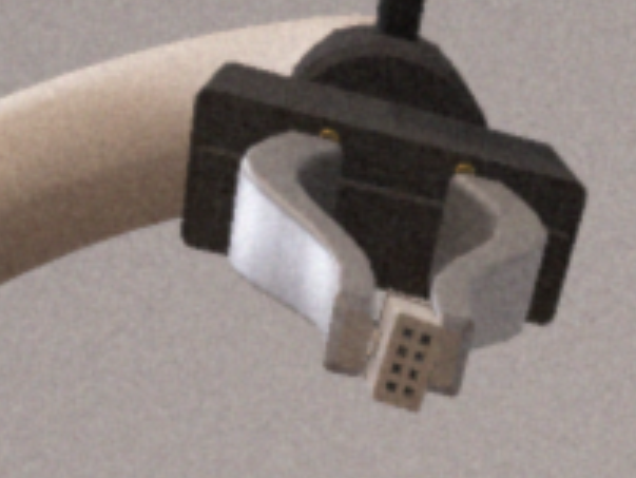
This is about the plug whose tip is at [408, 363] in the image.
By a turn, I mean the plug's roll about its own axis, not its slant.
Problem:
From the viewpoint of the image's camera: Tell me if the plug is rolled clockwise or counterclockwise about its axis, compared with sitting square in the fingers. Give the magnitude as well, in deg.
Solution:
clockwise, 6.5°
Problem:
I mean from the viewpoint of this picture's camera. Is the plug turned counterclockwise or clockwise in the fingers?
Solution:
clockwise
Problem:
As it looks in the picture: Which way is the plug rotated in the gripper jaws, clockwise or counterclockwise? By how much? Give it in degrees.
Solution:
clockwise, 6.5°
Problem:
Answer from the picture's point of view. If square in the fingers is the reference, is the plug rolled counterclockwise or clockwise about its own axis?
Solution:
clockwise
